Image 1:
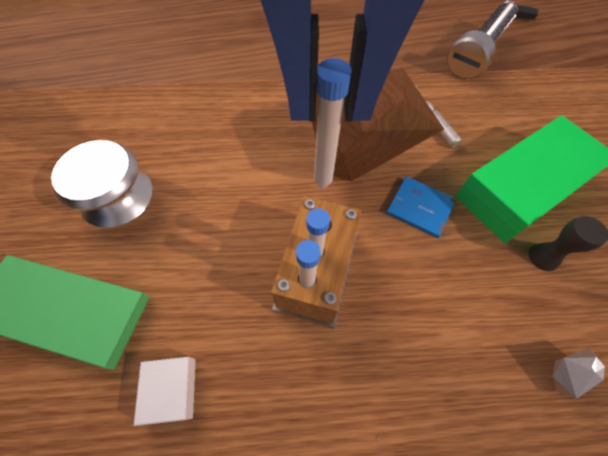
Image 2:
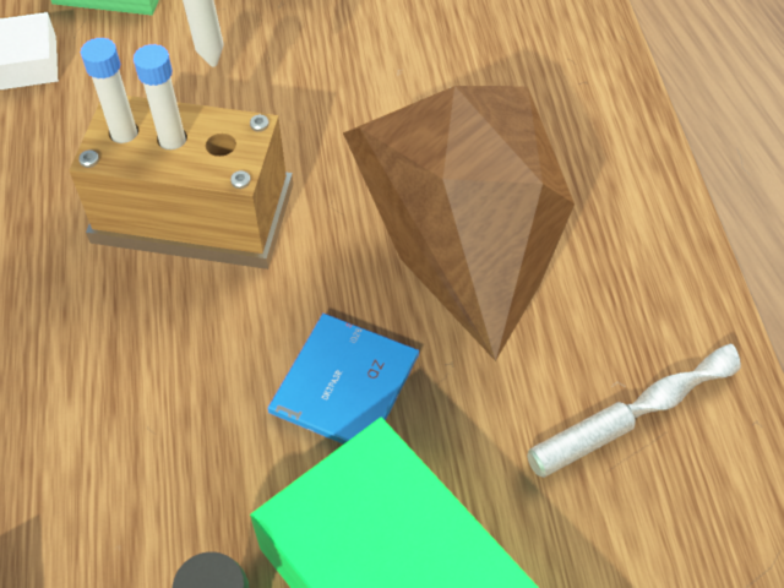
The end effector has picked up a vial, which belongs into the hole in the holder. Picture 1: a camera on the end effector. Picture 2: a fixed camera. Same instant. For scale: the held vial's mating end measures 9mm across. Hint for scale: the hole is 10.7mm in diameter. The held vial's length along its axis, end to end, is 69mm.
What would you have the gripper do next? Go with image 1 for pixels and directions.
Move the vial 2.6 mm right and 2.4 mm toward the camera. Then slide it straight in.
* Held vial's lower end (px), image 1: (322, 187)
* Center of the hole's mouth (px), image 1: (323, 224)
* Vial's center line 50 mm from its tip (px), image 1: (329, 114)
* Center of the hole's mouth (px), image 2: (220, 144)
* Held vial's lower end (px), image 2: (213, 64)
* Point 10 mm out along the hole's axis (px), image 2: (216, 125)
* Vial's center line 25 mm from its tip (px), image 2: (199, 4)
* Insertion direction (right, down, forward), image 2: [0.00, 0.55, 0.83]
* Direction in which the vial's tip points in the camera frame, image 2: [0.04, 0.55, 0.84]
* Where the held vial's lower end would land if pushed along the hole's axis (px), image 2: (228, 139)
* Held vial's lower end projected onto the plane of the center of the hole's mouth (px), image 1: (319, 220)
